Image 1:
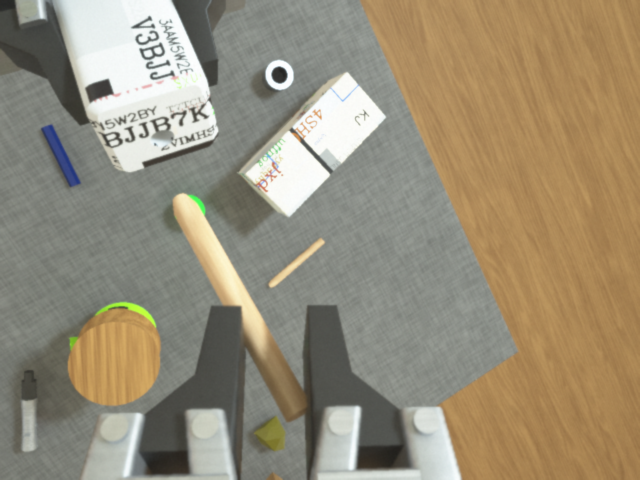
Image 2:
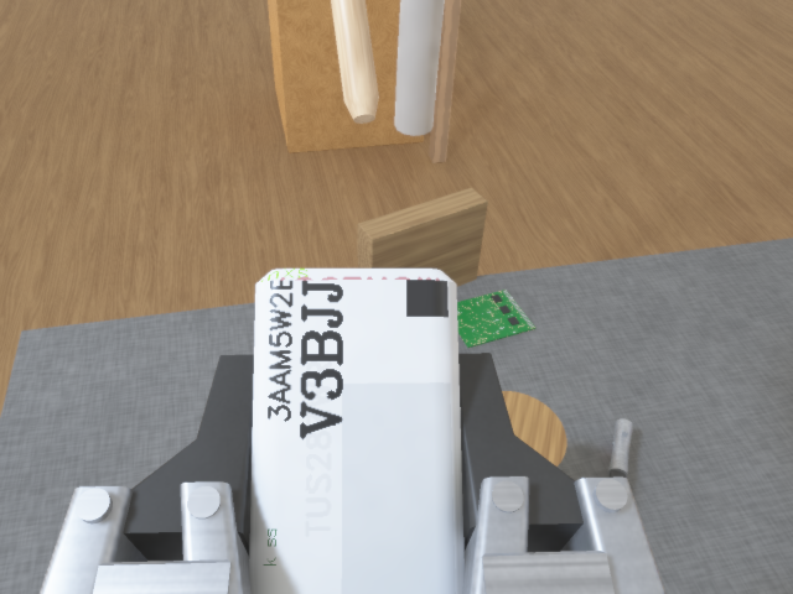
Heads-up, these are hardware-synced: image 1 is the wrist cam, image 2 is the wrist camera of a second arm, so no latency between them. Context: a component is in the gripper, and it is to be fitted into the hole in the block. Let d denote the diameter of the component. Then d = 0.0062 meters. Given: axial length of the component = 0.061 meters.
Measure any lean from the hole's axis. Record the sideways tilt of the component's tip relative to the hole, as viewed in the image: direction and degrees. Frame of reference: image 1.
Left, 7.2°

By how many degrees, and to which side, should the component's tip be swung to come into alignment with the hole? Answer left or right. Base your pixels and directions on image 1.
7.2 degrees, right

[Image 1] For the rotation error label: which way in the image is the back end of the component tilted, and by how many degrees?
Right, 7.2°

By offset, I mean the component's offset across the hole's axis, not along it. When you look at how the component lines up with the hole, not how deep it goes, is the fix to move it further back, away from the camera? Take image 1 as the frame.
Yes

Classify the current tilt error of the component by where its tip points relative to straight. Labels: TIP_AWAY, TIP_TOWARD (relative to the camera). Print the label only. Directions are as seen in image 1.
TIP_AWAY

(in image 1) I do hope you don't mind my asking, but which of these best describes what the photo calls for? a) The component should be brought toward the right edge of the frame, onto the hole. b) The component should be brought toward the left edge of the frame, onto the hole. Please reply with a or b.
a

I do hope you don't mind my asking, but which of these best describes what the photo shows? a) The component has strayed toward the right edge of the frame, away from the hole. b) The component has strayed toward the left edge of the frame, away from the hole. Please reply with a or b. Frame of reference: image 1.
b
